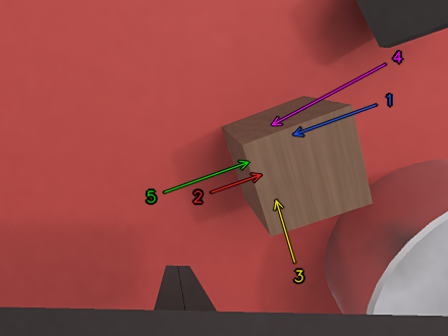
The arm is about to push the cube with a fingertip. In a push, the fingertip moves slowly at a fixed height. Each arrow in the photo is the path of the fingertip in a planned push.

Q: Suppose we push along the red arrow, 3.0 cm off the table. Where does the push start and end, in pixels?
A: From (211, 192) to (260, 175)

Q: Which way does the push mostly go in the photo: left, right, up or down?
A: right

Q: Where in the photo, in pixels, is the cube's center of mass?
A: (288, 160)

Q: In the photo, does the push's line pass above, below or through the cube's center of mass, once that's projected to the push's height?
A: Through it

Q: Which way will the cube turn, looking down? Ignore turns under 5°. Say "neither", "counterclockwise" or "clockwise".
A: neither
